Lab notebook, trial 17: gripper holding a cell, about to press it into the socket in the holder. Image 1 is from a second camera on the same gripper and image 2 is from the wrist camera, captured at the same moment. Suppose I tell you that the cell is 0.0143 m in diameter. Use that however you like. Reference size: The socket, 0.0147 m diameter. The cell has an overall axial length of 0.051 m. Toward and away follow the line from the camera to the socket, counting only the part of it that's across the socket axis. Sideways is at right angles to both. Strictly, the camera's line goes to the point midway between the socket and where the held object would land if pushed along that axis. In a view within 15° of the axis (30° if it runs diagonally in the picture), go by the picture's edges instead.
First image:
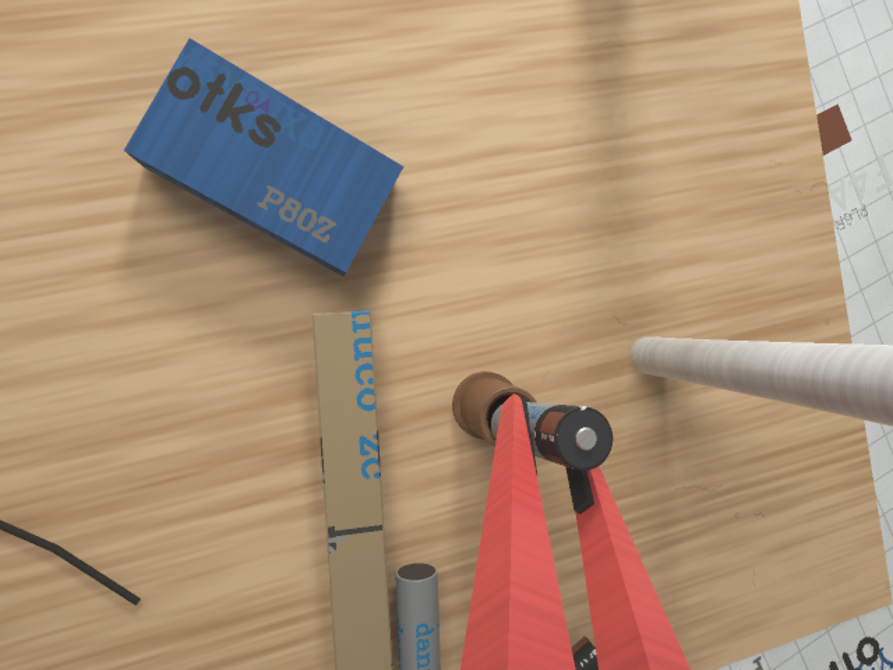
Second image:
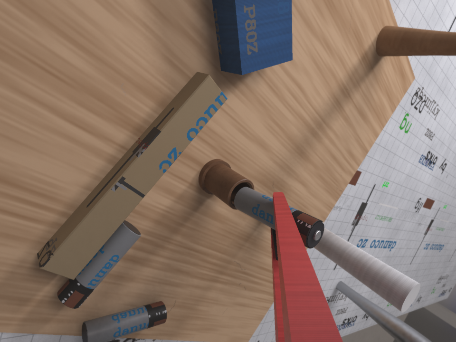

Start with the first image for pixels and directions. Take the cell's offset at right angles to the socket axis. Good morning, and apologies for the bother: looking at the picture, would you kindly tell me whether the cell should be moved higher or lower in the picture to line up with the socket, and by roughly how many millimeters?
Higher, by 1.2 mm
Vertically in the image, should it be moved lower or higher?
Higher
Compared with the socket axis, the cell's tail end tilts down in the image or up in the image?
Up
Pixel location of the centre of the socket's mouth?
[510, 418]
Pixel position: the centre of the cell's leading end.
[513, 424]
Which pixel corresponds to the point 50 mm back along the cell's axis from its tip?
[584, 438]
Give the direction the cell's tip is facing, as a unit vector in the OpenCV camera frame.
[-0.21, 0.08, 0.97]
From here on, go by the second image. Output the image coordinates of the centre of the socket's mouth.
[241, 194]
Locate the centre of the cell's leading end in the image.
[242, 198]
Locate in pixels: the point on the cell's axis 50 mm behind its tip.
[315, 234]
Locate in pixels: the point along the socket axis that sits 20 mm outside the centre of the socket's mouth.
[264, 210]
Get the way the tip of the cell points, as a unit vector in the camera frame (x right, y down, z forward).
[-0.65, -0.27, 0.72]
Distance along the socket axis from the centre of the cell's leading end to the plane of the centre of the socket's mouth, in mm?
2.5 mm
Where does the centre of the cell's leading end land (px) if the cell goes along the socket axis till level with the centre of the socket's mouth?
[240, 196]
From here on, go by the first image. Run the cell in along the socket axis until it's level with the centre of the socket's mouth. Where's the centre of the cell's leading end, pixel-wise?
[510, 423]
